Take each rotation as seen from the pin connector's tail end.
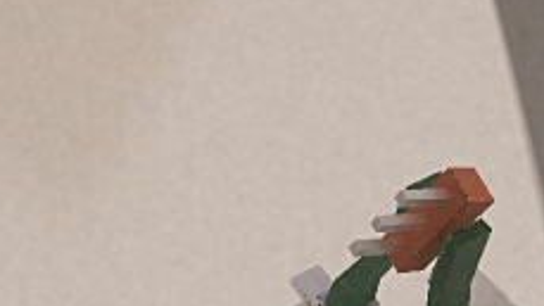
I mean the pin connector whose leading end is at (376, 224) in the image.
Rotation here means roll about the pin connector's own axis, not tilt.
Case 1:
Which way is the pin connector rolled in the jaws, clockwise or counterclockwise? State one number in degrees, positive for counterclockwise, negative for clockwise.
+7
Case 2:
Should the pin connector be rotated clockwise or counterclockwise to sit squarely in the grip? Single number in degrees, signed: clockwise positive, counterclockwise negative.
+7
